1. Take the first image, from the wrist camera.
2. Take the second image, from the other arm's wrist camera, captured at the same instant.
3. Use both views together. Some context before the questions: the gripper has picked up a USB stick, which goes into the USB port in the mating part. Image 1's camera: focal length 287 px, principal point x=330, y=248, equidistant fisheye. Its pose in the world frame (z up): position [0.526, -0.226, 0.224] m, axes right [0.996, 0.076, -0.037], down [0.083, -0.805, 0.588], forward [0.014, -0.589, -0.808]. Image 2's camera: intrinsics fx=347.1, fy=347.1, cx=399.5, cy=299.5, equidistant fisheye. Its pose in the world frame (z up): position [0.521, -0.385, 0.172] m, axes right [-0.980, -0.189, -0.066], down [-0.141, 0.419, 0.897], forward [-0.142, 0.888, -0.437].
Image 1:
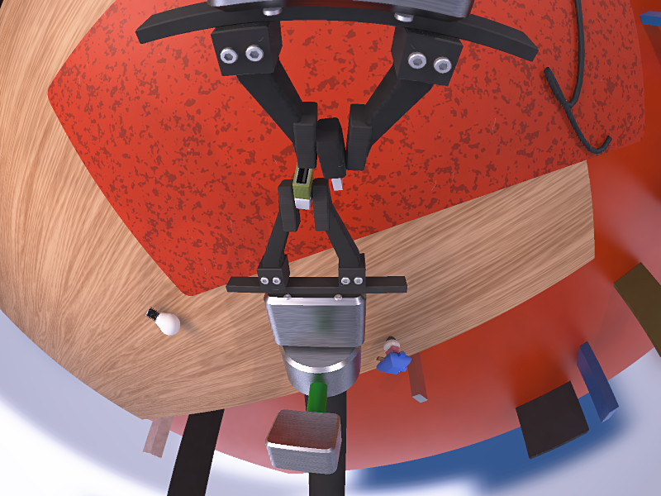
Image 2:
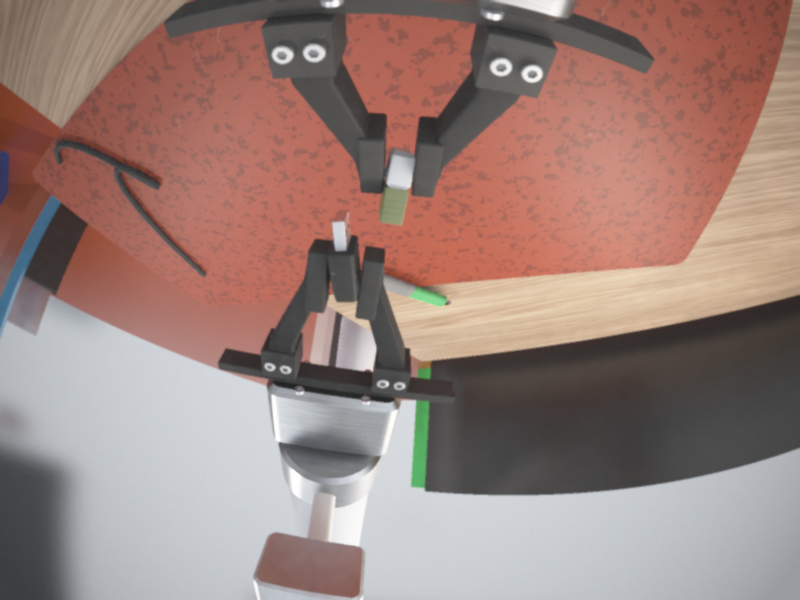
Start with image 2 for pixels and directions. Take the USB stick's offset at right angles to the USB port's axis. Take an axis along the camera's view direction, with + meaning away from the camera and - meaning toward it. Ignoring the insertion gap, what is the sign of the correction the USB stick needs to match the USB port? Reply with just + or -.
+
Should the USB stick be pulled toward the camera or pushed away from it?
pushed
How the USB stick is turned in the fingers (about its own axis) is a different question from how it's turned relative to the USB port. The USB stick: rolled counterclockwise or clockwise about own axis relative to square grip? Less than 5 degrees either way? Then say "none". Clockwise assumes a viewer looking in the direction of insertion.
none
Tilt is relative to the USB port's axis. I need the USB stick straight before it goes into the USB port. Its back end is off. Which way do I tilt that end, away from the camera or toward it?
Toward the camera.
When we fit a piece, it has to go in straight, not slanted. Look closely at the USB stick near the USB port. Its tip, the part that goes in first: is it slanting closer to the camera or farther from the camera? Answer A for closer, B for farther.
A
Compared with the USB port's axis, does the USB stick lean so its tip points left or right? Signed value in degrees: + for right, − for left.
-12
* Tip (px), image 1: x=338, y=181
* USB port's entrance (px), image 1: x=303, y=173
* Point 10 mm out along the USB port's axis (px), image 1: x=302, y=161
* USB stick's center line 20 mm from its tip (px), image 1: x=332, y=153
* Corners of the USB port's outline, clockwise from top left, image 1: x=300, y=163, x=310, y=163, x=306, y=184, x=296, y=183
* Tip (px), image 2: x=340, y=215
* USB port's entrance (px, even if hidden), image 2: x=389, y=217
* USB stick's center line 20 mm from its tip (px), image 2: x=345, y=261
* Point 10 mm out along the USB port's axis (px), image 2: x=384, y=241
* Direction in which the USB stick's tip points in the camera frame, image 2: [-0.01, -0.81, -0.59]
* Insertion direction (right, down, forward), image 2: [0.19, -0.85, -0.49]
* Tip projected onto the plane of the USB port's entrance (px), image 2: x=340, y=212
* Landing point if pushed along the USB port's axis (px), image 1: x=338, y=182
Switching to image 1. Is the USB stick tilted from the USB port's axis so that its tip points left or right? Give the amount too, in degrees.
11 degrees right
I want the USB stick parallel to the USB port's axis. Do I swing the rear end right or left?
Right
